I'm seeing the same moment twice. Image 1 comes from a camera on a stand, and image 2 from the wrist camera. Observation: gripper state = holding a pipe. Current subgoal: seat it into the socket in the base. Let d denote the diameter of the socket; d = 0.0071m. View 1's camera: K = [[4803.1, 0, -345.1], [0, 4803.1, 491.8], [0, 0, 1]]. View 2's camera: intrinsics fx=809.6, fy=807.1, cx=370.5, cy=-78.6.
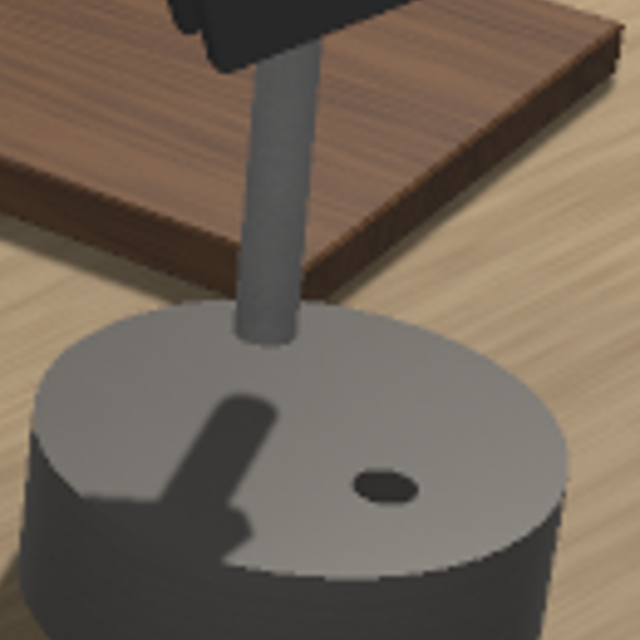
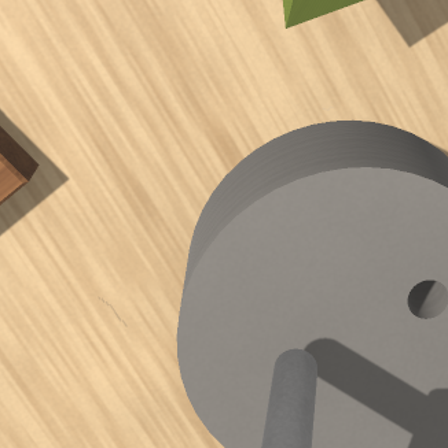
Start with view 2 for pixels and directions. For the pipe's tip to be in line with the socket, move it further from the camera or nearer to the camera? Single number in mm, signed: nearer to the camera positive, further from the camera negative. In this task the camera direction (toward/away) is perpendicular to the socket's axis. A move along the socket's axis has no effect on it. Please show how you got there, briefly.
View 2: tip at [295, 369], socket at [428, 299]
View 1: tip at [265, 334], socket at [385, 487]
Let g be the gap along the axis, d the offset away from view 2's camera, and s the offset to the right in view 2
s ≈ -23.2 mm
In view 2 it looks 2.5 mm out along the axis: 0.57 g + 0.81 d + 0.11 s = 2.5
In view 1 it looks 14.7 mm out along the axis: 0.86 g - 0.31 d - 0.41 s = 14.7
Solving: g = 6.6 mm, d = 1.6 mm
Final answer: 1.6

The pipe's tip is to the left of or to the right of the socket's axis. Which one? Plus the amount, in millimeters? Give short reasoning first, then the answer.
Tip at [295, 369], socket at [428, 299]
Gap along the axis ≈ 6.6 mm
Pushed straight in, it lands at [294, 341]
Its miss has a component of 140.0 px to the left
Scale that way ≈ 6.04 px/mm
Offset = 140.0 / 6.04 = 23.2 mm
Final answer: Left, 23.2 mm

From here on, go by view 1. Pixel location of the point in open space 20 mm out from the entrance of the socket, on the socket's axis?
[408, 324]

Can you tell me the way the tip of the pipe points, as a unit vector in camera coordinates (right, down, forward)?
[-0.03, 0.91, 0.42]

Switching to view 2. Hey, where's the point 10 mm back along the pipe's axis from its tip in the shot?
[290, 415]

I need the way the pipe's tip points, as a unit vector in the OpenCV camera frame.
[-0.01, -0.13, 0.99]

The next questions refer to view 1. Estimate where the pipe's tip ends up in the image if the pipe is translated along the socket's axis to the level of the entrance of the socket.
[258, 386]

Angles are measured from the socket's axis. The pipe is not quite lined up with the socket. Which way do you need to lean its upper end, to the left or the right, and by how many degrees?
To the right, 2°

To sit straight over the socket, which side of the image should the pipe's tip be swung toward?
Left
